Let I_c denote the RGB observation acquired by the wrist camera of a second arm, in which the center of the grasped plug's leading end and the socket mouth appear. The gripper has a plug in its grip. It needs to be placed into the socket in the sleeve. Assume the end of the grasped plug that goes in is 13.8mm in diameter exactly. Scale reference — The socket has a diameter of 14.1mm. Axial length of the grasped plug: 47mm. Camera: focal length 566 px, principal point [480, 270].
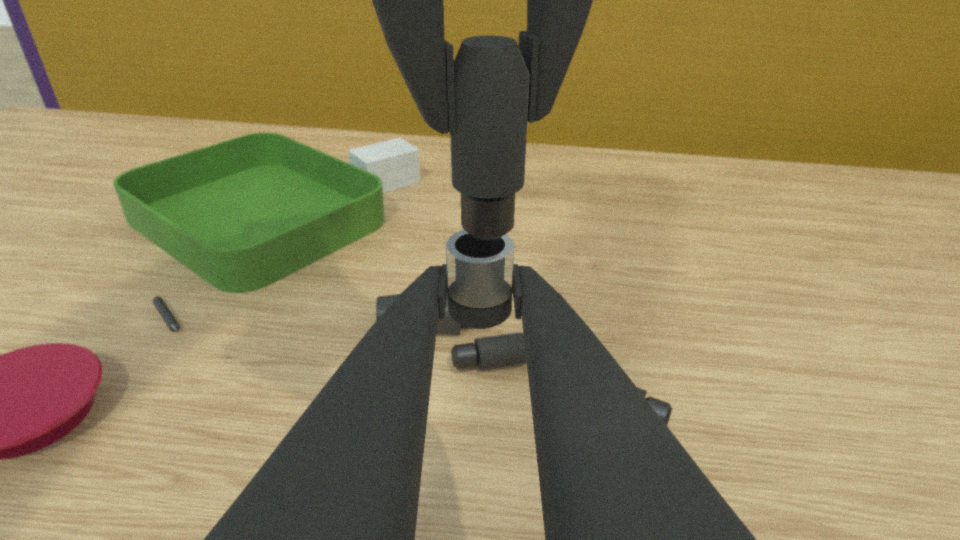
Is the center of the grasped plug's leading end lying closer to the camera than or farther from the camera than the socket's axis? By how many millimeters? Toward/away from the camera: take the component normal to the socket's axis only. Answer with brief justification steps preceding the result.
Tip at [487, 230], socket at [479, 244]
Gap along the axis ≈ 8.3 mm
Pushed straight in, it lands at [487, 256]
Its miss has a component of 12.4 px closer to the camera
Scale that way ≈ 1.96 px/mm
Offset = 12.4 / 1.96 = 6.3 mm
So: closer, 6.3 mm
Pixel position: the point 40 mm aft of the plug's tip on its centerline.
[489, 74]
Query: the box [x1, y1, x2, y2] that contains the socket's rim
[454, 231, 505, 258]
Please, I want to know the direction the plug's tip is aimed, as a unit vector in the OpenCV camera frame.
[0.00, 0.82, 0.57]
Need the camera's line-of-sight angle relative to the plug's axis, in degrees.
60°
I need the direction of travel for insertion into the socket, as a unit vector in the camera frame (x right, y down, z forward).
[0.00, 0.82, 0.57]
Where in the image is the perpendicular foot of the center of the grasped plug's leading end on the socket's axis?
[479, 218]
